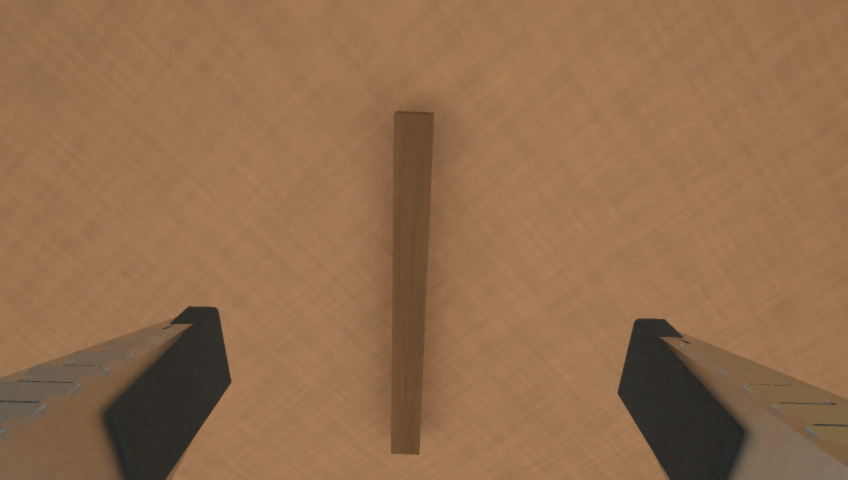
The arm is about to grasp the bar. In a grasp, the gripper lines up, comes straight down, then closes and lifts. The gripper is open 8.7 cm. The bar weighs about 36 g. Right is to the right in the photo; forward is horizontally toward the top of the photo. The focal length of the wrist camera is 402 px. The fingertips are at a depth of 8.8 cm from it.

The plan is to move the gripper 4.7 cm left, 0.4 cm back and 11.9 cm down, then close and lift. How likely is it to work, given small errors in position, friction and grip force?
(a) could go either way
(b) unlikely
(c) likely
b
